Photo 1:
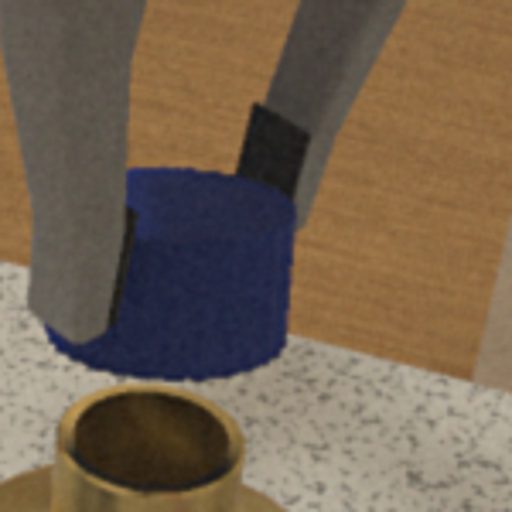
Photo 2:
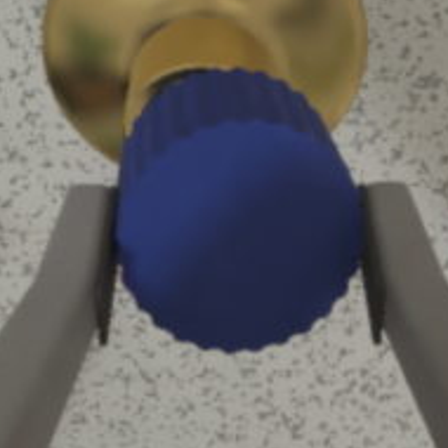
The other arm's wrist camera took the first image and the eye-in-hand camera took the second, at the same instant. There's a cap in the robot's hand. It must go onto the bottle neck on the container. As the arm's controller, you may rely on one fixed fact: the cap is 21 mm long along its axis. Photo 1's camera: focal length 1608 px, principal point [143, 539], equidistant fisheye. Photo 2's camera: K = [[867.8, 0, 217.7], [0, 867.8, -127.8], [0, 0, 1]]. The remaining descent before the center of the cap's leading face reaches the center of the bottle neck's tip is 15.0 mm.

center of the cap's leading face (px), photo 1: [166, 333]
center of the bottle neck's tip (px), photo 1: [151, 436]
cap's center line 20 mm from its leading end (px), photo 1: [171, 206]
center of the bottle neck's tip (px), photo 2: [200, 134]
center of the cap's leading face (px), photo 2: [227, 170]
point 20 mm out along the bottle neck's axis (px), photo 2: [198, 206]
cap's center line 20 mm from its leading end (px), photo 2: [242, 236]
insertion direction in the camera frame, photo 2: [0.00, -0.29, 0.96]
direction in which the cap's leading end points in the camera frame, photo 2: [-0.10, -0.14, 0.99]
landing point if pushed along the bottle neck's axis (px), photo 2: [226, 119]
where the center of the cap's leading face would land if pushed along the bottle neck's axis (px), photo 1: [157, 414]
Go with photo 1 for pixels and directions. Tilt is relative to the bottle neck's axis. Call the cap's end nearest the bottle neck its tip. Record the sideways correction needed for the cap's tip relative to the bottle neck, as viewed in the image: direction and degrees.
Left, 3.2°
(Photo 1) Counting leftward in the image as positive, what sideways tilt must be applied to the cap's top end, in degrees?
-3.2°
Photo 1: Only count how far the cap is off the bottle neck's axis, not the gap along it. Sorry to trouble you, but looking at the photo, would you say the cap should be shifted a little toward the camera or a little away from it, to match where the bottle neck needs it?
toward
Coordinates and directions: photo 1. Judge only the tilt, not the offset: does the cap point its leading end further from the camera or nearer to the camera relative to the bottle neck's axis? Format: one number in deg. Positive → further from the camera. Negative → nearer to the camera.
-10.3
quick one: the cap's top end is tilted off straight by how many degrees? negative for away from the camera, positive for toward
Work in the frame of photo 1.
-10.3°
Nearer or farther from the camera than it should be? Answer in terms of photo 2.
nearer
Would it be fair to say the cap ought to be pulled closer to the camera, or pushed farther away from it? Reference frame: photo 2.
pushed
